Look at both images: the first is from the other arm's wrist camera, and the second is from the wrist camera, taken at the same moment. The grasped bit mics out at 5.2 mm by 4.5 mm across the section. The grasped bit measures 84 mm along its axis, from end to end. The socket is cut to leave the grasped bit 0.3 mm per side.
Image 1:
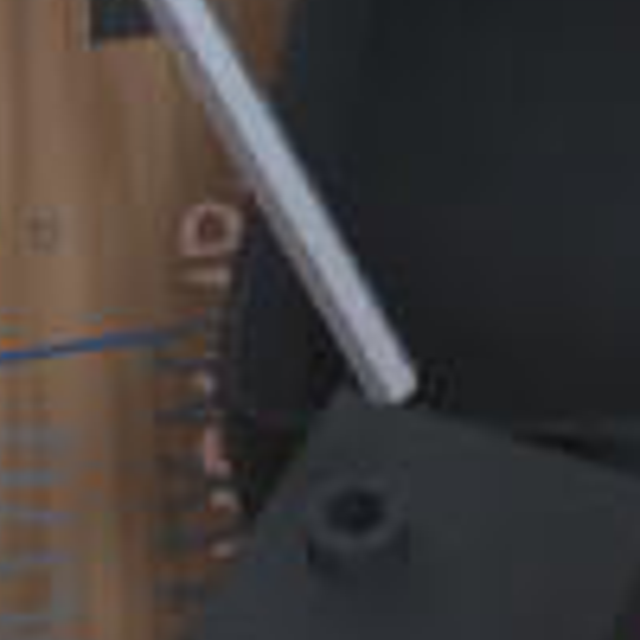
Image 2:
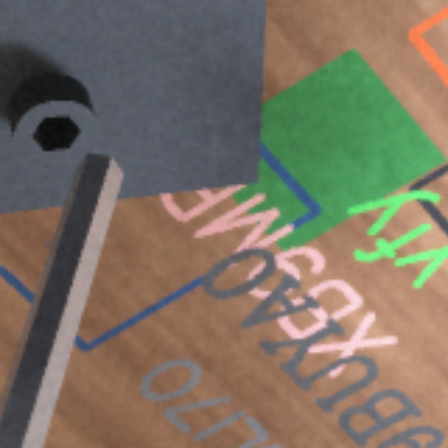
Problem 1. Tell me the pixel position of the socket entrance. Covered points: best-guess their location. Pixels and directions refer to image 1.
(355, 510)
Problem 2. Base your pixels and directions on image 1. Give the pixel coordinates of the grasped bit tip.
(396, 389)
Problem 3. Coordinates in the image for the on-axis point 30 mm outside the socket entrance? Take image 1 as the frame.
(326, 287)
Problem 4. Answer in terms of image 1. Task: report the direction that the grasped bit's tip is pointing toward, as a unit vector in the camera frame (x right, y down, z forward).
[0.40, 0.83, 0.39]
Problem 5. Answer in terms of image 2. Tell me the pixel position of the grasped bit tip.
(101, 168)
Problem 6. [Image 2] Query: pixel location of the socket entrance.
(56, 133)
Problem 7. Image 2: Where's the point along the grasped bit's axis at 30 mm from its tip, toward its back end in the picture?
(36, 372)
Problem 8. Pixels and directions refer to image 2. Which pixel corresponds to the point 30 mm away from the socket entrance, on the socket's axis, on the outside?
(110, 325)
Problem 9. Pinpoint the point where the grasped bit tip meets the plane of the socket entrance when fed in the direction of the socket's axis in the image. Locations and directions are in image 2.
(78, 96)
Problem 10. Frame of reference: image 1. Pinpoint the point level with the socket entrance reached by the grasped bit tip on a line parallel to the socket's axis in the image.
(406, 478)
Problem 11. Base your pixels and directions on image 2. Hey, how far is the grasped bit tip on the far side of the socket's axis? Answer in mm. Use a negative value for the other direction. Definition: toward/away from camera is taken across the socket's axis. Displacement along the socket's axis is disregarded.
-5
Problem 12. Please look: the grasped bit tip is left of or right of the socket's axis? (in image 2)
Right
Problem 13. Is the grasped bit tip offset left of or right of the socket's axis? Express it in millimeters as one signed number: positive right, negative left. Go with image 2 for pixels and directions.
4
